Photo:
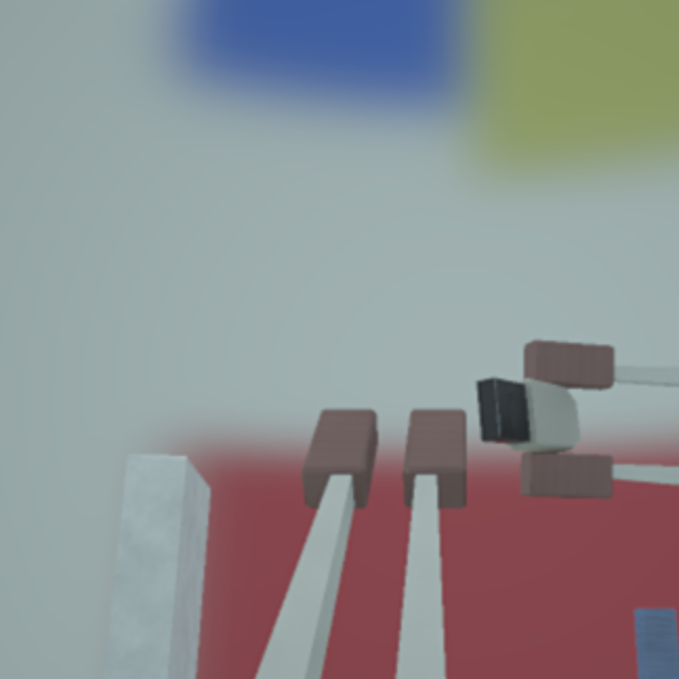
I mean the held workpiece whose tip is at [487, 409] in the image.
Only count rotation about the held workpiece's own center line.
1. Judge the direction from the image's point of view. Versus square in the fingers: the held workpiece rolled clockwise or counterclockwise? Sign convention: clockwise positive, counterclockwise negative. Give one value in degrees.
-8
